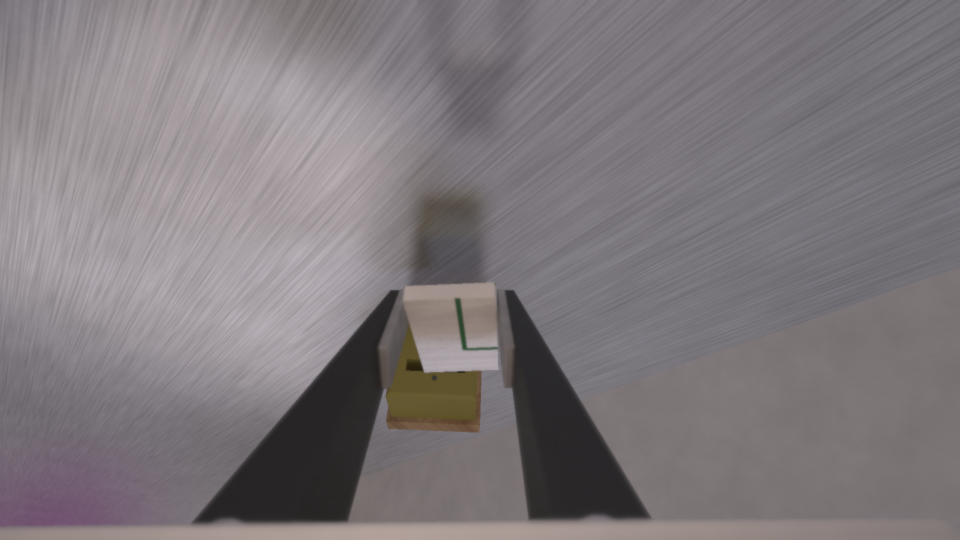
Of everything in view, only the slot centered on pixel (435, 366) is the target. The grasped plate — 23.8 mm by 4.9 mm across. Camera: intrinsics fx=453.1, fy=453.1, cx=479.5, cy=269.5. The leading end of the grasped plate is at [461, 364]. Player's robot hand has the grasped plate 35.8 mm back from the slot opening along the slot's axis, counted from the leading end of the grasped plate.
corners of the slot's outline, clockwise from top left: [407, 359], [465, 361], [464, 373], [405, 370]
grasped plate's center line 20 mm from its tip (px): [456, 332]
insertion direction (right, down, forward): [-0.03, 0.63, 0.78]
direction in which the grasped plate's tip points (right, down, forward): [0.05, 0.64, 0.77]
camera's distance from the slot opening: 19.1 cm
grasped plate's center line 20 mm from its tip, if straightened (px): [461, 332]
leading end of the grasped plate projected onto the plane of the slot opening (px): [461, 407]
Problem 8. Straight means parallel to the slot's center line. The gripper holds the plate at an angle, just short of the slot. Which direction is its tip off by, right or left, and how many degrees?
Right, 4 degrees
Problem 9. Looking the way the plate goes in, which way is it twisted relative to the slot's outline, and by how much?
Counterclockwise, 3°
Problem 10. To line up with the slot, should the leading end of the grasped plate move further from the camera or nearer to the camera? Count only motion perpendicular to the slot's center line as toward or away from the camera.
further
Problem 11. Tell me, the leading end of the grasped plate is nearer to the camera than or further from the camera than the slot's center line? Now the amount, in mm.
18.4 mm nearer
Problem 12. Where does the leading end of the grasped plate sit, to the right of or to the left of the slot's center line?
right
